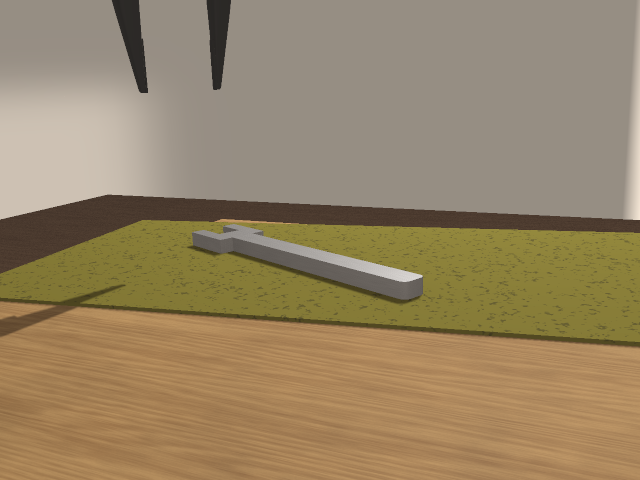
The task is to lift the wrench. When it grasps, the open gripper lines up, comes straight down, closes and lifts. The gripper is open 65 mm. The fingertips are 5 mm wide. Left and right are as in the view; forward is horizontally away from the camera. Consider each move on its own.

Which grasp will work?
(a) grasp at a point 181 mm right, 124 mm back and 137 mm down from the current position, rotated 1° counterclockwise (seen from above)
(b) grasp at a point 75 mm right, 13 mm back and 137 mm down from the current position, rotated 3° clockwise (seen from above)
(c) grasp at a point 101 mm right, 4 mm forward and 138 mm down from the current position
(b)

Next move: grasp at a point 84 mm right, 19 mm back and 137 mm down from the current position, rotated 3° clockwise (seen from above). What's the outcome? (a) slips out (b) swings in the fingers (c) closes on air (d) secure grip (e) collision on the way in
d

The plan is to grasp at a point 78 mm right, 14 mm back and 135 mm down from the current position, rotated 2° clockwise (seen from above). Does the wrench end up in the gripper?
Yes

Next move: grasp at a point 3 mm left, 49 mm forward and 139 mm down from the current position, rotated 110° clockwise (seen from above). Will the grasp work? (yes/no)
no

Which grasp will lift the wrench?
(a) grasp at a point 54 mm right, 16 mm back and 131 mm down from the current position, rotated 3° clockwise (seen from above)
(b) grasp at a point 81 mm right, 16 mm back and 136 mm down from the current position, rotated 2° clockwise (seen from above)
(b)
